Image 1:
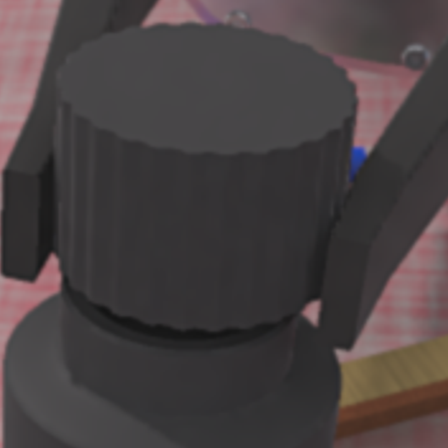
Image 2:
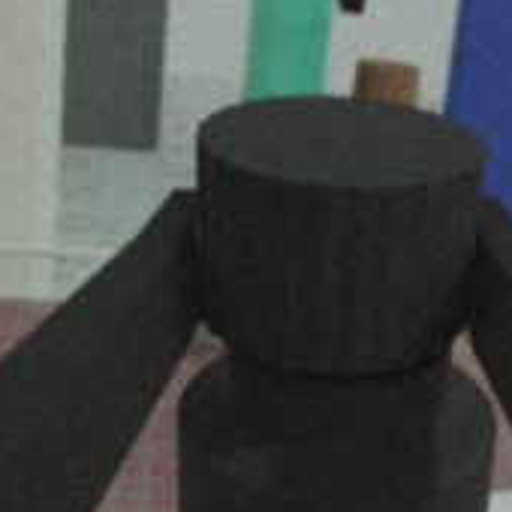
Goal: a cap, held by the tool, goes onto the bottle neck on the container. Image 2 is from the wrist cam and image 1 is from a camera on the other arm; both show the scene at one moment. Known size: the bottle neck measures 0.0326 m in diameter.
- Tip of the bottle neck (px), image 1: [180, 284]
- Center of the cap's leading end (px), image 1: [197, 253]
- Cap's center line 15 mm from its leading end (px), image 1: [203, 154]
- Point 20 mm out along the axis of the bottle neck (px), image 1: [190, 155]
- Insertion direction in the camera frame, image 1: [-0.09, 0.80, 0.60]
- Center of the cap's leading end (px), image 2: [330, 303]
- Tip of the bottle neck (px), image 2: [340, 326]
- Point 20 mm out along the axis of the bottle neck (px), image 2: [346, 197]
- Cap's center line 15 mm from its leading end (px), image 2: [337, 206]
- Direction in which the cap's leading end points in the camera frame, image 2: [-0.06, 0.92, 0.38]
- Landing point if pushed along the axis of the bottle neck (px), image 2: [329, 331]
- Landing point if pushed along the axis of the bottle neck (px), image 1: [194, 280]

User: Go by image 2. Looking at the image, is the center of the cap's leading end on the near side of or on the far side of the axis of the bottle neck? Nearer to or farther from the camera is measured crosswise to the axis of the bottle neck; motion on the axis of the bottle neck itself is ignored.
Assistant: Near side

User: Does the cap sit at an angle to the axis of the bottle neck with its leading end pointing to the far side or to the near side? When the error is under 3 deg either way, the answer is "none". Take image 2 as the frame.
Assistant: none

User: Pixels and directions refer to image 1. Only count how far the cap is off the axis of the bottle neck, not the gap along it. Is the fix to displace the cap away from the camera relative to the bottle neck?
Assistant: No

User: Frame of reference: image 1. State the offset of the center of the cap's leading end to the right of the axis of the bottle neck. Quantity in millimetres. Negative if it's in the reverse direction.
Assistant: 1.9

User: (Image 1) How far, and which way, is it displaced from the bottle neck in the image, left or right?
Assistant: 1.9 mm right
